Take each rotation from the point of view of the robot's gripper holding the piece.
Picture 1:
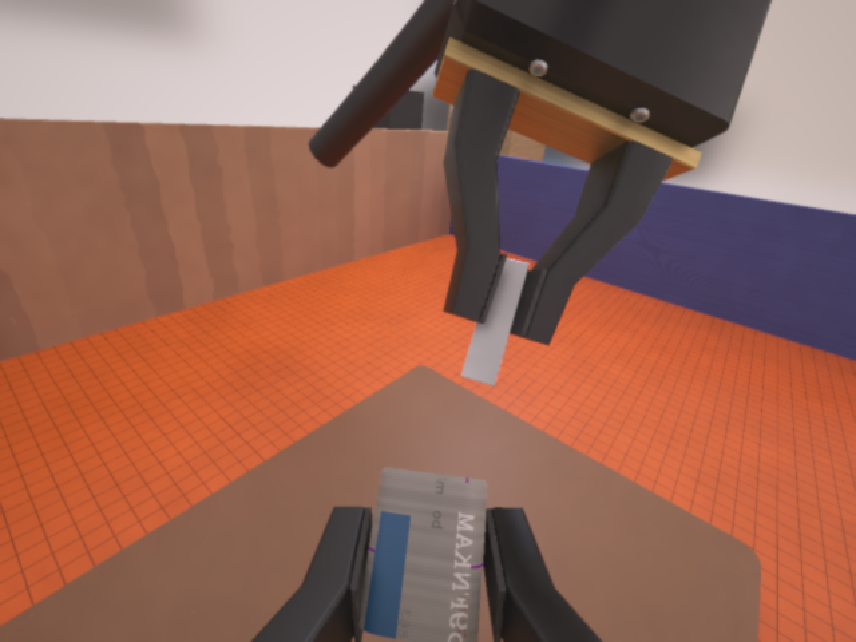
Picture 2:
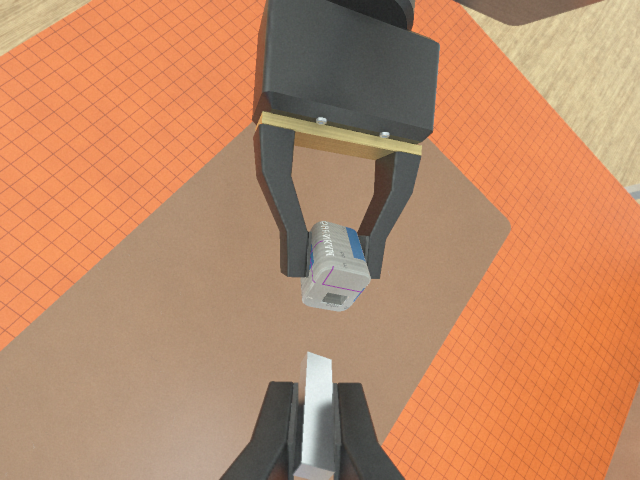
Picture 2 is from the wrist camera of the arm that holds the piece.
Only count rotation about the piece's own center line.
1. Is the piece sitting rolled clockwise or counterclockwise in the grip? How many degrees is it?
24 degrees clockwise

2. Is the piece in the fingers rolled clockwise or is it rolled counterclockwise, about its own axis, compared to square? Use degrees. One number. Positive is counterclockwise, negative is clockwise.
-24
